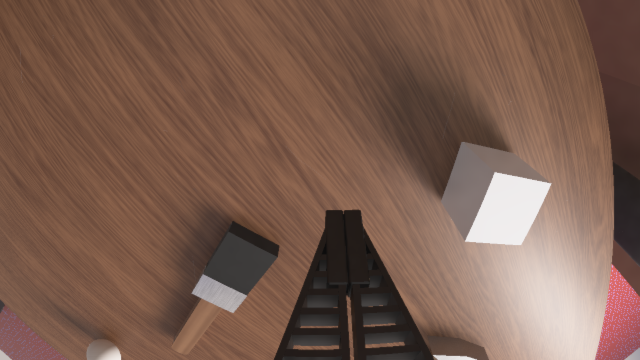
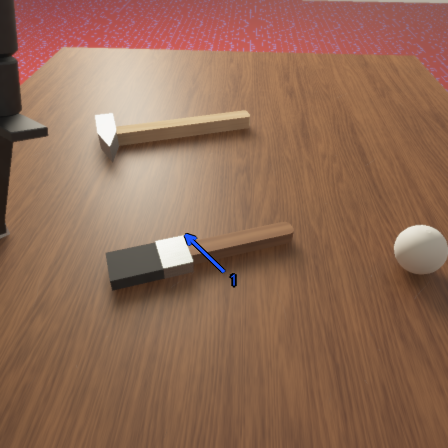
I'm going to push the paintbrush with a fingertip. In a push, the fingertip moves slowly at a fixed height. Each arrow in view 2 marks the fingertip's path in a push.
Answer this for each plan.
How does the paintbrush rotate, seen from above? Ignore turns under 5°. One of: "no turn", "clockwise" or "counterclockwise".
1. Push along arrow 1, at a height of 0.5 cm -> counterclockwise
